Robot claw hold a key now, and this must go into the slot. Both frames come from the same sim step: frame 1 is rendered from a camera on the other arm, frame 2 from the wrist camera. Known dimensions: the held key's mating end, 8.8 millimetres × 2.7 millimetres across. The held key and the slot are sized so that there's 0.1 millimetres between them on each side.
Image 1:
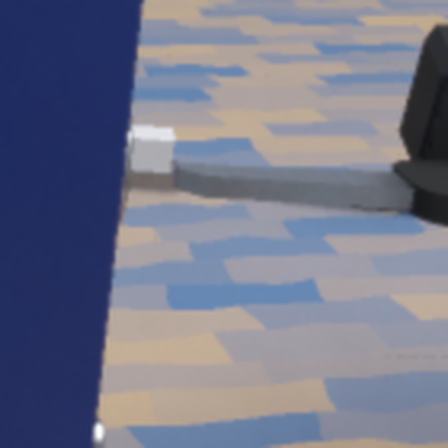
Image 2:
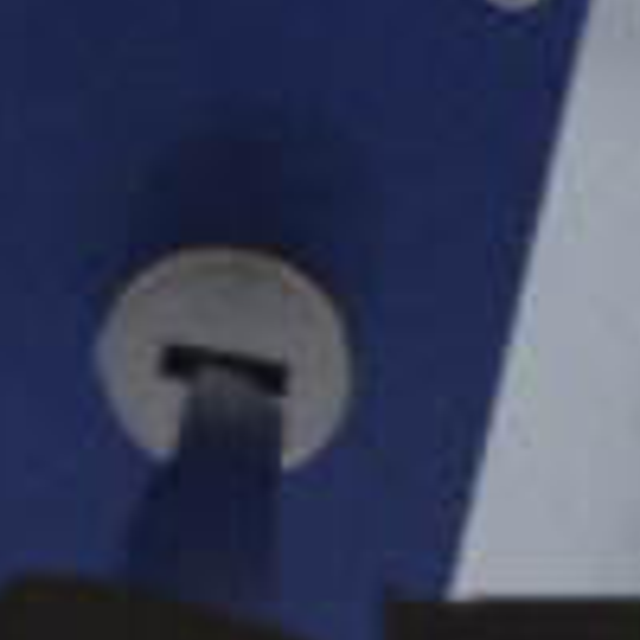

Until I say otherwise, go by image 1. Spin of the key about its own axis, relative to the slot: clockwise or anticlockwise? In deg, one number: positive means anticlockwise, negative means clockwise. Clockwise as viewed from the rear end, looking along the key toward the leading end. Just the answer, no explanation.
-9
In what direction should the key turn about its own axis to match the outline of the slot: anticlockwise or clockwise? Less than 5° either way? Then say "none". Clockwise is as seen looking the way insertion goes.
Anticlockwise
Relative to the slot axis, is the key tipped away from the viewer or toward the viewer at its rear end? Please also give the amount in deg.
2° toward
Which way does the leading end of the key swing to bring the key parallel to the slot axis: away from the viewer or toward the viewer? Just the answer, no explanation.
Toward
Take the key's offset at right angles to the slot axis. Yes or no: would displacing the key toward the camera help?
Yes
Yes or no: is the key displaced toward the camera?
No
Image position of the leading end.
(176, 176)
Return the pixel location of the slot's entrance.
(121, 157)
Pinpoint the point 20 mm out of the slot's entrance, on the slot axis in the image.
(284, 164)
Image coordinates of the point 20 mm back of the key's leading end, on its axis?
(339, 186)
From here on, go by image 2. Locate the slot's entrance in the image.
(224, 370)
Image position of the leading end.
(217, 387)
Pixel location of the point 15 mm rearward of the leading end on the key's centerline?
(199, 505)
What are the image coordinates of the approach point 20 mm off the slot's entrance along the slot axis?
(187, 518)
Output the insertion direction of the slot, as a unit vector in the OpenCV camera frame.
[0.04, -0.42, 0.91]
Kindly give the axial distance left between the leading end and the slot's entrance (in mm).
7.0
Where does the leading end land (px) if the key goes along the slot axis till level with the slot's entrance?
(229, 342)
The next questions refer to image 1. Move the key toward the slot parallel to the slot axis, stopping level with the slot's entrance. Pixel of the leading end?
(119, 174)
